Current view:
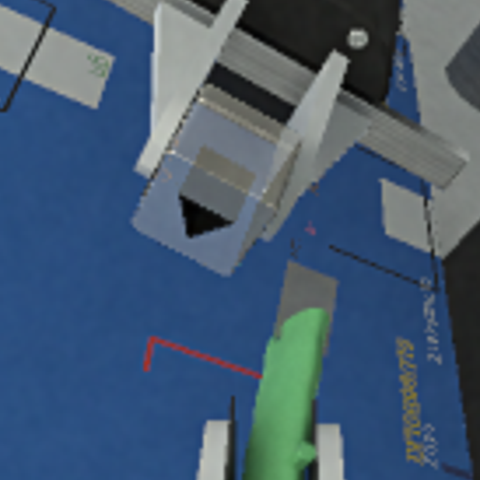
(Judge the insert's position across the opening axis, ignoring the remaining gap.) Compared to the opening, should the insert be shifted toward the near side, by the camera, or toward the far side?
Toward the near side, 4.3 mm.
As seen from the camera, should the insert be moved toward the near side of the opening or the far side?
near
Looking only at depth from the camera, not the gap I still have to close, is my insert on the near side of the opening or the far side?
It's on the far side.
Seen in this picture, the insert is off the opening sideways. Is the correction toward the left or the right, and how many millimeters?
Toward the left, 24.1 mm
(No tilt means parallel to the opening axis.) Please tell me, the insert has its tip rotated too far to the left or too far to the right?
Too far to the left.
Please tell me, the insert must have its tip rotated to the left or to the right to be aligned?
To the right.
